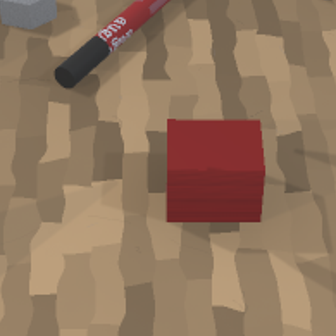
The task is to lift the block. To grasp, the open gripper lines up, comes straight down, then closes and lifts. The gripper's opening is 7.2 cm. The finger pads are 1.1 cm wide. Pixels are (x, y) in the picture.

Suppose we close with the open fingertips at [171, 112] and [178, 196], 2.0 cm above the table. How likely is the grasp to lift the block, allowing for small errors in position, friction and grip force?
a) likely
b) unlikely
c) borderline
c
